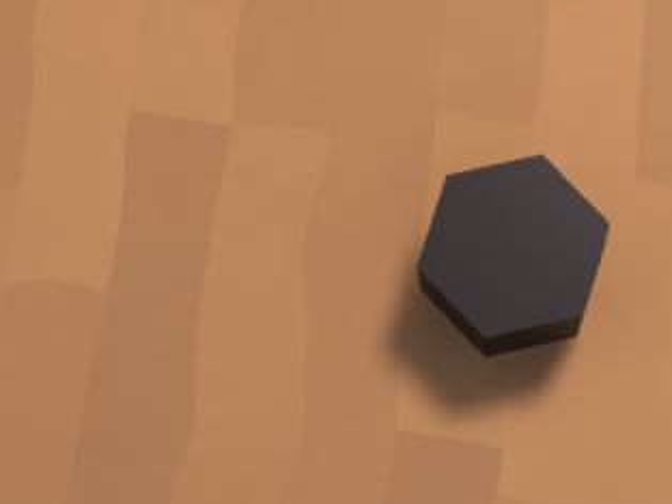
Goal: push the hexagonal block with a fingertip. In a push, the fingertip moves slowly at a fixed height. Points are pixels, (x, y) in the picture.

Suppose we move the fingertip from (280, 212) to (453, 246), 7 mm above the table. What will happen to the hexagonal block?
It slides along with almost no turn.
